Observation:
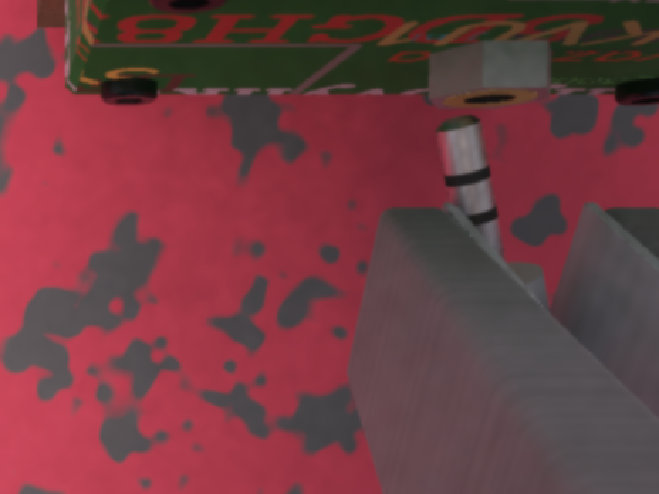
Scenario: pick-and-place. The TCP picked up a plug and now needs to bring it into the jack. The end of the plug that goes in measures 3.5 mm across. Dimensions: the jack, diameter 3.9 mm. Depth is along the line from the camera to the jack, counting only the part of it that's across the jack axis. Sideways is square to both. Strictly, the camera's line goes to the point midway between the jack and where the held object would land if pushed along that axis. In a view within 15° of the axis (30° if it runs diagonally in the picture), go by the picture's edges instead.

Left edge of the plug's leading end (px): (441, 122)
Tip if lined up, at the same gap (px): (489, 118)
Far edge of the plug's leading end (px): (456, 116)
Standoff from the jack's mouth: 0.0016 m
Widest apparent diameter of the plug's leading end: 33 px
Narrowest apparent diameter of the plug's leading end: 5 px
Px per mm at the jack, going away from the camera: 2.3
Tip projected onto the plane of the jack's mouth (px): (457, 99)
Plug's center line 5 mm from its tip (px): (467, 178)
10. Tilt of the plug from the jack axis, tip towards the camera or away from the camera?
Towards
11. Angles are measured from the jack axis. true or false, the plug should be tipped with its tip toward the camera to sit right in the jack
false
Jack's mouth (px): (489, 98)
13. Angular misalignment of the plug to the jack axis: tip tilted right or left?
Left
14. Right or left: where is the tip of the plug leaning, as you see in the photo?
left
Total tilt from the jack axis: 22 degrees
